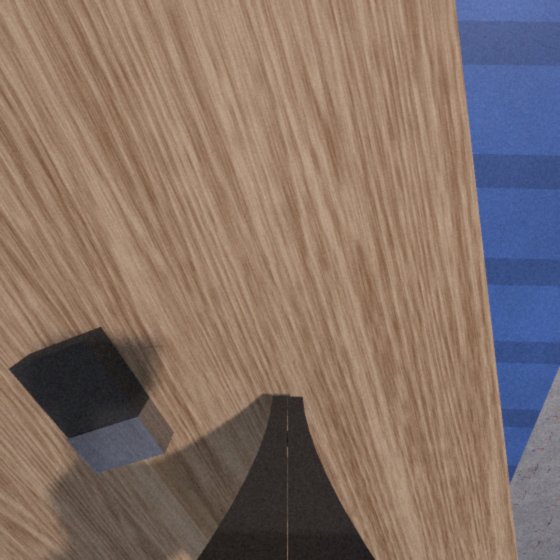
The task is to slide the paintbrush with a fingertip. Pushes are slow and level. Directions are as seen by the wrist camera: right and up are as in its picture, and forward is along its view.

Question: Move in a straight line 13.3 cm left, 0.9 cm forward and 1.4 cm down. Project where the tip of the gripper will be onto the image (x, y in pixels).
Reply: [29, 425]

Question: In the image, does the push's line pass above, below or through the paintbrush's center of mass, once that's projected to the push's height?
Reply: Above it

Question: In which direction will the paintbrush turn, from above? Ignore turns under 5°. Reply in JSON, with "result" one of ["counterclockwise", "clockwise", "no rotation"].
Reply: {"result": "counterclockwise"}
